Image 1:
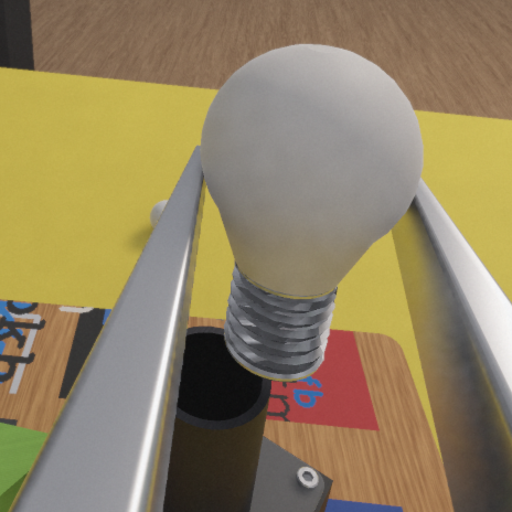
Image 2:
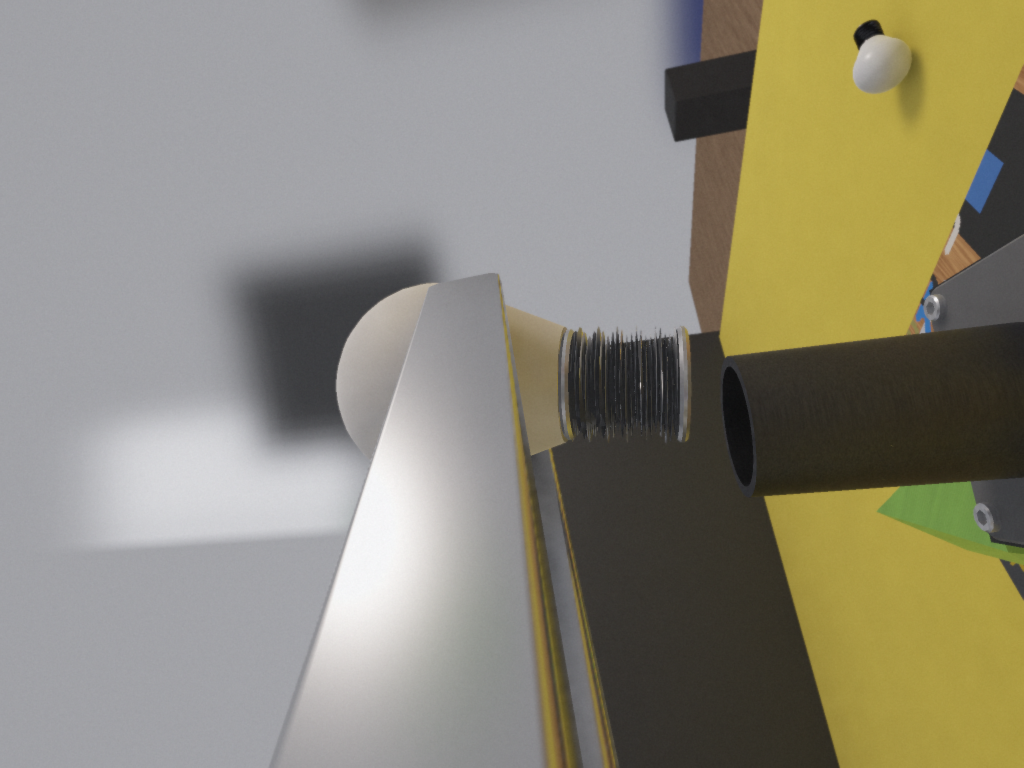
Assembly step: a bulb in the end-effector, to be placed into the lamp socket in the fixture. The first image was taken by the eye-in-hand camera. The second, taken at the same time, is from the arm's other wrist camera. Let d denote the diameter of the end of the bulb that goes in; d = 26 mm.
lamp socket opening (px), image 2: (736, 425)
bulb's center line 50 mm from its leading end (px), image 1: (302, 173)
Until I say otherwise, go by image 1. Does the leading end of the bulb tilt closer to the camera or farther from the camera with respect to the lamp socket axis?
closer
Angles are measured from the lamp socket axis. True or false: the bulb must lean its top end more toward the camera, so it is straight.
True
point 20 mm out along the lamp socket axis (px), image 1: (216, 318)
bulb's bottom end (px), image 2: (686, 384)
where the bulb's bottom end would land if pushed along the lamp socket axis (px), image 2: (741, 378)
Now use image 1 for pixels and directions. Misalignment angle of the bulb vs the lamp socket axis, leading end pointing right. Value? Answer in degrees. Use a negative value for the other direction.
-1
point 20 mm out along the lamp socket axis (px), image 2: (647, 434)
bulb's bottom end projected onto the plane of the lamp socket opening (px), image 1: (267, 374)
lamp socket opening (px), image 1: (210, 373)
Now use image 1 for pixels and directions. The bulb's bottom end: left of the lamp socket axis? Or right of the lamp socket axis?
right
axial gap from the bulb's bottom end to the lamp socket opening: 11.1 mm
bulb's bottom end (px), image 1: (272, 345)
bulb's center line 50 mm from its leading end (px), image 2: (465, 384)
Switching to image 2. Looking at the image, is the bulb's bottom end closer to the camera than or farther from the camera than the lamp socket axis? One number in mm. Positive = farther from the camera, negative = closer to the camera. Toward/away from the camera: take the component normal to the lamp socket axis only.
-11.3
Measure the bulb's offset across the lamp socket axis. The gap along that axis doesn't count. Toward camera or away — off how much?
11.3 mm toward the camera.
